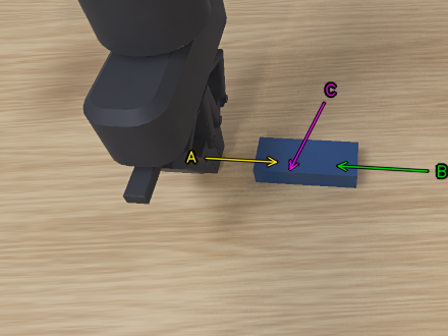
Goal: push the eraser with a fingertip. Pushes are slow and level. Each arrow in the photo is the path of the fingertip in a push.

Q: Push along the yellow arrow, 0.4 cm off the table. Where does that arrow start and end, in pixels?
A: From (205, 158) to (276, 162)

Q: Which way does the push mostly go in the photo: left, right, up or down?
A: right

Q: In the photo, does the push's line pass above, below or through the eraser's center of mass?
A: Through it

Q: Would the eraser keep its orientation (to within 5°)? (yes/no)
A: yes
